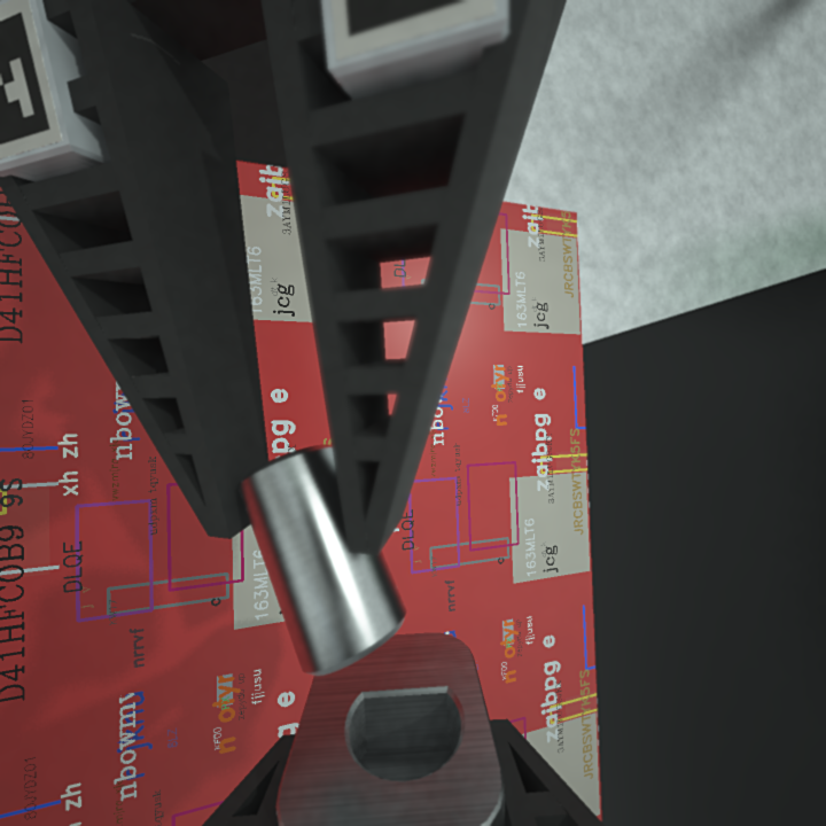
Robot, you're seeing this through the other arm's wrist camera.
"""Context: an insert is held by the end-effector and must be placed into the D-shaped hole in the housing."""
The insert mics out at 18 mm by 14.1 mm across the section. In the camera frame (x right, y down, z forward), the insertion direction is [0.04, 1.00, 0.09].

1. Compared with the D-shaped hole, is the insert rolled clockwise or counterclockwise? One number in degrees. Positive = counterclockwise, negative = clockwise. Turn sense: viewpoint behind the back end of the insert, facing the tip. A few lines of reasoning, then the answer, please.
Across its tip, its midline runs from (318,660) to (401,625)
Matched to the D-shaped hole, that would run from (313,665) to (403,621)
So it's rolled about 12° clockwise
Final answer: -12

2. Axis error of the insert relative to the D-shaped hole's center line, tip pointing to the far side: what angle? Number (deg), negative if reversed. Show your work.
If it were straight, the insert would be seen about 55° from end-on
It's seen about 76° from end-on
Its back end leans 76 - 55 = 21° to the far side, so its tip points to the near side
Final answer: -21

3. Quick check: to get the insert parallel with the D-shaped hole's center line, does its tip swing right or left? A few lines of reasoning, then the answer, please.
Tip at (358,643)
30 mm back along its center line: (293,473)
If it were straight, that would be at (348,460)
The difference has a component of 63.9 px left
At about 6.2 px/mm, that's 63.9 / 6.2 = 10.3 mm
Its back end leans asin(10.3 / 30) = 20° that way, so its tip points right
Final answer: left

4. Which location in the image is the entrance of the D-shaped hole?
(405,718)

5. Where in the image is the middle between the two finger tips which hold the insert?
(306,527)

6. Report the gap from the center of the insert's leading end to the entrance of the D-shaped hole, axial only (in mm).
14.2

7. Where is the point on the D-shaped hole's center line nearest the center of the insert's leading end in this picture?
(401,638)

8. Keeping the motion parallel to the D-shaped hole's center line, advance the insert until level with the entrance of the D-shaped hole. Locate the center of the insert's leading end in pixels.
(363,724)
